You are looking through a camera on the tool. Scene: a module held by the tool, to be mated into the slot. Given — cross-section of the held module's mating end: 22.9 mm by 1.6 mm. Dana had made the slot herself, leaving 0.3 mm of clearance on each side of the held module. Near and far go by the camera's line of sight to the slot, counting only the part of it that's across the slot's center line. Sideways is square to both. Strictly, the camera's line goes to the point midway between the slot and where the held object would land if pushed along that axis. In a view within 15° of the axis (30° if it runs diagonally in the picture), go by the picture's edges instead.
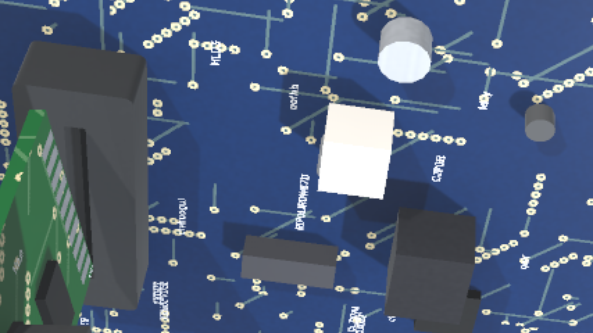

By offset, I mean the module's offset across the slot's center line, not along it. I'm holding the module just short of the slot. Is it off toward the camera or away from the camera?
It's off toward the camera.
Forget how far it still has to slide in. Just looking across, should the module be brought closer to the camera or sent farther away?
farther away
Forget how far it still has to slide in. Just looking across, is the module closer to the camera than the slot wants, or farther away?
closer
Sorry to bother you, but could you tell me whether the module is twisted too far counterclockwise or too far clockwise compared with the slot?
Counterclockwise
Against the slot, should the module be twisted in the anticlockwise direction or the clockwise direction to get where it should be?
clockwise
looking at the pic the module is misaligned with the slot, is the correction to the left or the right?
to the right
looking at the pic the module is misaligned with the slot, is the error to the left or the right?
to the left
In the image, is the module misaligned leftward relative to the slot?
Yes
